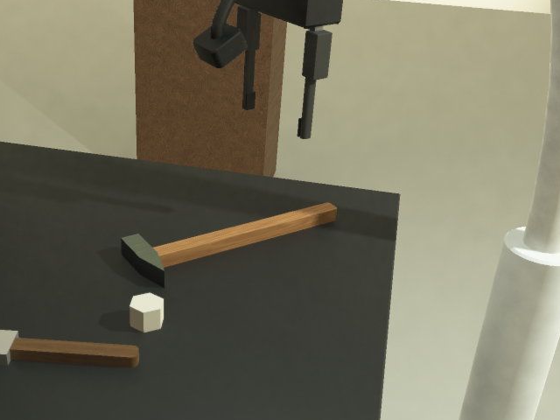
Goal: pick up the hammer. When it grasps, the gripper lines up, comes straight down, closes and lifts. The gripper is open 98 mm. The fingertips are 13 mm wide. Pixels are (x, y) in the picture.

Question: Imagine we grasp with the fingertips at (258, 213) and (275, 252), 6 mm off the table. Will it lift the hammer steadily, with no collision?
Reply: No.
